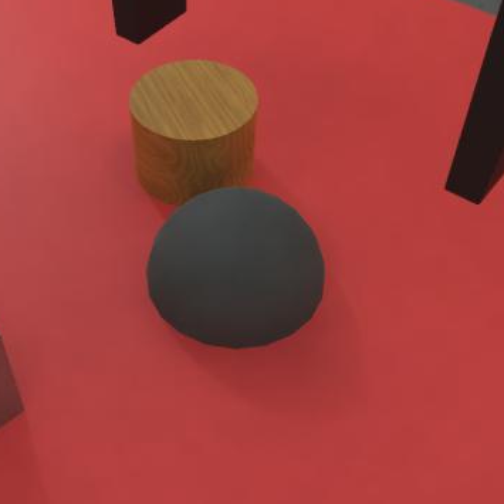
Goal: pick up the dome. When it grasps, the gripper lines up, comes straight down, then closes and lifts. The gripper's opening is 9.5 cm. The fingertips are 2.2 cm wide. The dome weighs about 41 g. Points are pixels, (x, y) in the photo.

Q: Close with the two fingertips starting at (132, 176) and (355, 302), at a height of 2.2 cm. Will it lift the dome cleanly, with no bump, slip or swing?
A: No
